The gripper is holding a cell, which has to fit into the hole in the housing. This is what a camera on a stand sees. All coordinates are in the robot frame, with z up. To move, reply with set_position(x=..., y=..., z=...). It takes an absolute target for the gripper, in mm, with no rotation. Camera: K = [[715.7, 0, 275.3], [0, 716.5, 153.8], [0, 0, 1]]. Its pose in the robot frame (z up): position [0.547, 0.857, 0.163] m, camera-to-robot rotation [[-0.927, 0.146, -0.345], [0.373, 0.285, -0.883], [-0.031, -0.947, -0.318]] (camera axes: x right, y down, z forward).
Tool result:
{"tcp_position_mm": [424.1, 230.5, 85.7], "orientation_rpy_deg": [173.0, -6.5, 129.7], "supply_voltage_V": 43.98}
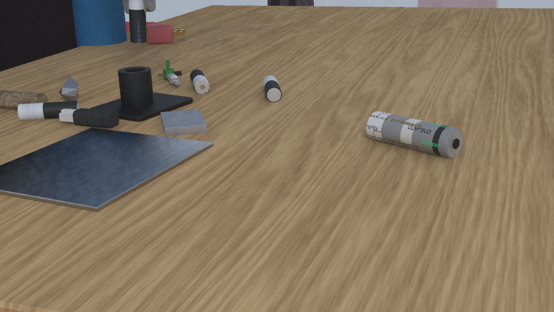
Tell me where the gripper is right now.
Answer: [424.1, 230.5, 85.7]
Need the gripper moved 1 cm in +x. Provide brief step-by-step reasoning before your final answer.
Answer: Now at [424.1, 230.5, 85.7]
Move by [10.0, 0.0, 0.0]
x: 424.1 + 10.0 = 434.1
y: 230.5 + 0.0 = 230.5
z: 85.7 + 0.0 = 85.7
=> set_position(x=434.1, y=230.5, z=85.7)
